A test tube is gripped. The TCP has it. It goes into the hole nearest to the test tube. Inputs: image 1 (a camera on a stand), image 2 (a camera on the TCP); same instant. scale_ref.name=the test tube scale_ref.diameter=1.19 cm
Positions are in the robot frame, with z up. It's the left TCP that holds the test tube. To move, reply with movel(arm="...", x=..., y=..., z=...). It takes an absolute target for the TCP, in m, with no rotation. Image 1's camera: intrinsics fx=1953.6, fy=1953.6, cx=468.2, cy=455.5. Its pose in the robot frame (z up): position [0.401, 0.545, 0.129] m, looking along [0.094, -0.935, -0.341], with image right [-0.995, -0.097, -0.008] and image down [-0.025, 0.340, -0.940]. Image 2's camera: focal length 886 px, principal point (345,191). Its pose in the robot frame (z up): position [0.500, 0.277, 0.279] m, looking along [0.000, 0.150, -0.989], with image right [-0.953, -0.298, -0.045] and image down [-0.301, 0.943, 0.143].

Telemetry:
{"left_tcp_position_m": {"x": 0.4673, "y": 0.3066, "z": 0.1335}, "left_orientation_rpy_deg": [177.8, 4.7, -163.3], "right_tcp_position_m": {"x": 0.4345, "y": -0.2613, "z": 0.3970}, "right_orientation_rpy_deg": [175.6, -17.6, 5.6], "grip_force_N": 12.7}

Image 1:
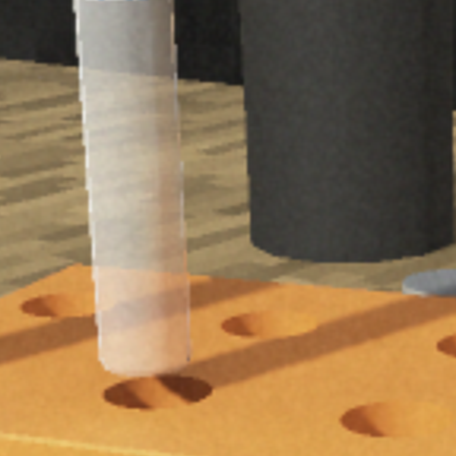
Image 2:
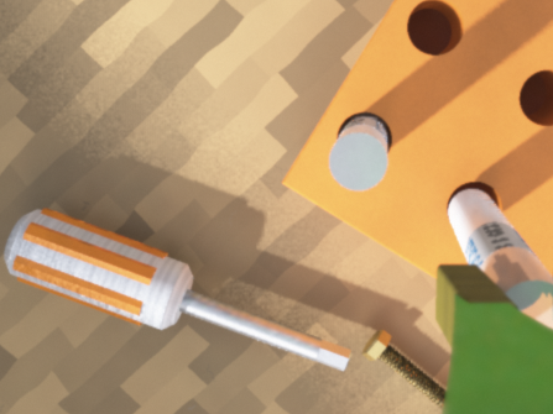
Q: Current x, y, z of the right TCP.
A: {"x": 0.4345, "y": -0.2613, "z": 0.3970}
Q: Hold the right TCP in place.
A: movel(arm="right", x=0.4345, y=-0.2613, z=0.3970)
